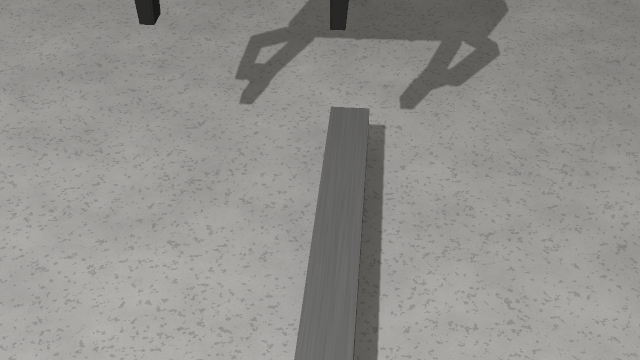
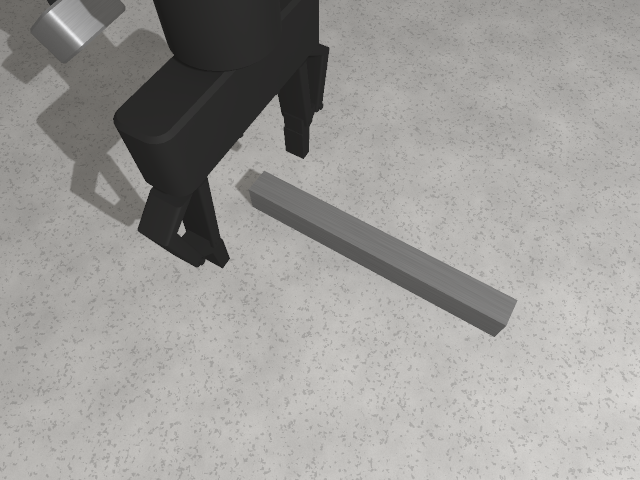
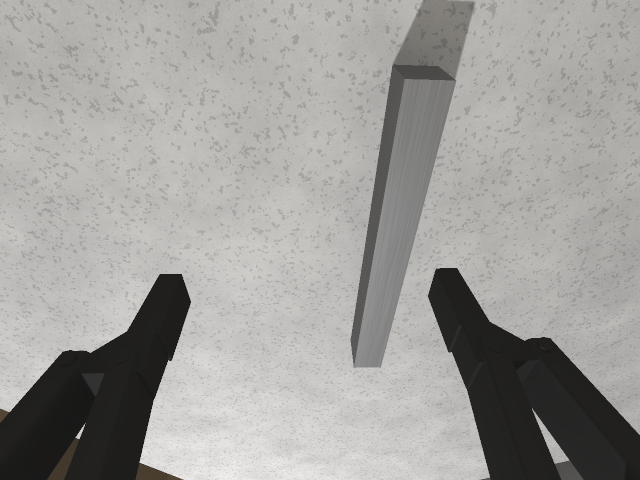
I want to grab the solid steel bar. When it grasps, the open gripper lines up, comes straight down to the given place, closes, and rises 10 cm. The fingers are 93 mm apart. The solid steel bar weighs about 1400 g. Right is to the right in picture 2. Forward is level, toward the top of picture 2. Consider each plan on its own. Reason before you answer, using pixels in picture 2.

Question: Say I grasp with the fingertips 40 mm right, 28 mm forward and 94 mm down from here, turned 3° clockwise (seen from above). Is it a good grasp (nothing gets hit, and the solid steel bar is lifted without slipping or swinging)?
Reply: Open fingertips: (289, 273) and (345, 196)
Their height above the table: 16 mm
Way in: clear.
The fingers overlap it by 13 mm from their tips.
Width at the pads: 25 mm
Once gripped, the pads press on it about 5° from head-on.
Weight: about 1400 g
Center of mass: (372, 249), 49 mm horizontally from the middle of where it's gripped
That's more twist than the pads can resist.
Answer: No.

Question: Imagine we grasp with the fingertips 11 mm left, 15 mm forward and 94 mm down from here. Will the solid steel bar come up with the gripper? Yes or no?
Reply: Open fingertips: (229, 288) and (287, 207)
Their height above the table: 15 mm
Way in: a finger hits the solid steel bar at (280, 195).
Answer: No

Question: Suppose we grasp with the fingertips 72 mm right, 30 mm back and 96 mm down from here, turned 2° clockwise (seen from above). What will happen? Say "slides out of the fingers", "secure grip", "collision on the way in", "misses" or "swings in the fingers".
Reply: Open fingertips: (328, 340) and (382, 252)
Their height above the table: 14 mm
Way in: a finger hits the solid steel bar at (377, 240).
Answer: collision on the way in
